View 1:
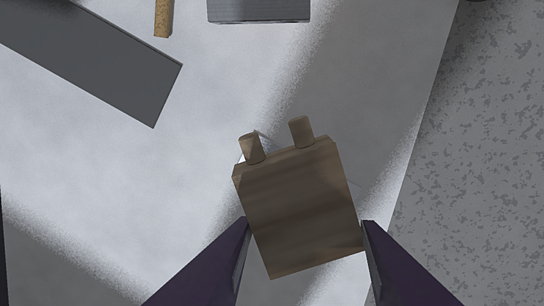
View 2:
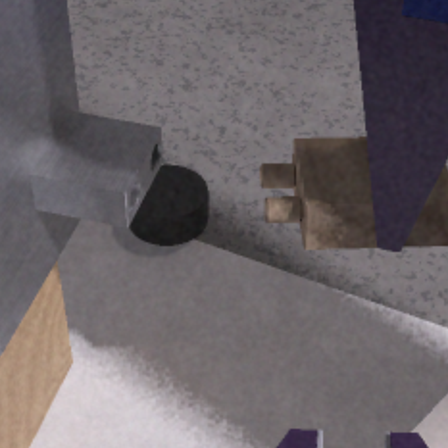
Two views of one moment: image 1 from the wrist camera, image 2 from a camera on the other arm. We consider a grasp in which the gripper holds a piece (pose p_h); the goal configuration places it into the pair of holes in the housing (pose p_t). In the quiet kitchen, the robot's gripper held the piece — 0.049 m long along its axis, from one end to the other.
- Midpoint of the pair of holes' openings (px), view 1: [261, 22]
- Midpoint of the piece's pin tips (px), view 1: [272, 126]
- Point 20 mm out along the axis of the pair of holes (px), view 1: [262, 90]
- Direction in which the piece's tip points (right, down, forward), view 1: [-0.31, -0.92, -0.23]
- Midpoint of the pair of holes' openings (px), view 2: [145, 176]
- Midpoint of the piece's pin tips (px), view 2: [262, 192]
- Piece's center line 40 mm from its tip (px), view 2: [410, 189]
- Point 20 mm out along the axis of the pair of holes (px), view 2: [216, 190]
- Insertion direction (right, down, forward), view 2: [-0.97, -0.19, 0.15]
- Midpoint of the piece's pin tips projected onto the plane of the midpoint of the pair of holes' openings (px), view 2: [149, 171]
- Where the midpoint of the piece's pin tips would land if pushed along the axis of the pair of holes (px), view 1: [270, 22]

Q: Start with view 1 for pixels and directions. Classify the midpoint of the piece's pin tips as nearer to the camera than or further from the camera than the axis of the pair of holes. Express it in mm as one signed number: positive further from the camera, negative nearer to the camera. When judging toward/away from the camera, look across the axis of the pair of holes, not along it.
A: 0

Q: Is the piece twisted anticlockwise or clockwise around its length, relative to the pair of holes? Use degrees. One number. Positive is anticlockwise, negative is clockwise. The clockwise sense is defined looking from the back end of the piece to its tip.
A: -8

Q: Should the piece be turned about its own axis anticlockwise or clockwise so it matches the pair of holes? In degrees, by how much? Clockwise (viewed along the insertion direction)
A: Anticlockwise, 8°

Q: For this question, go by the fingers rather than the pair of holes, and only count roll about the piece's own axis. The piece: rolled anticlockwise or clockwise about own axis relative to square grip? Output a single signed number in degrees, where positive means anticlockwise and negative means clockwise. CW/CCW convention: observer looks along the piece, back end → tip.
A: -8

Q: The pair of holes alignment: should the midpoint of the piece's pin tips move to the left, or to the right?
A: Left

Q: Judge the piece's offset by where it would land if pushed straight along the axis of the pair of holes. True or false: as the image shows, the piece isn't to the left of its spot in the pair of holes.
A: True

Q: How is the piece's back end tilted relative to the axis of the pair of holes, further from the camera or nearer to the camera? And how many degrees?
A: Nearer, 3°

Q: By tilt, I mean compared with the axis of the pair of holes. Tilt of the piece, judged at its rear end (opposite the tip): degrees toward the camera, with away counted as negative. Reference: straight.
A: 3°

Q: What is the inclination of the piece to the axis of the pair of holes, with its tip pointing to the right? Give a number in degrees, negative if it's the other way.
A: -17

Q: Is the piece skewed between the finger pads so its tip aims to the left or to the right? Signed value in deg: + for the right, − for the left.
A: -18

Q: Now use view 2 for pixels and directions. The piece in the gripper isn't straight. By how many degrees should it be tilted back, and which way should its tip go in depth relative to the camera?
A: 13°, tip away from the camera

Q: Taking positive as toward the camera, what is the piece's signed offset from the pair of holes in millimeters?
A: -2 mm

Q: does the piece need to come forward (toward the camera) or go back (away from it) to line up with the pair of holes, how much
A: forward, 2 mm

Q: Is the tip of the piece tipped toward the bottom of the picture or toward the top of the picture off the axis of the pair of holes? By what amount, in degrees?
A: Down, 12°

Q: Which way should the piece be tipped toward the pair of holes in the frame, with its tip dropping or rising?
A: rising
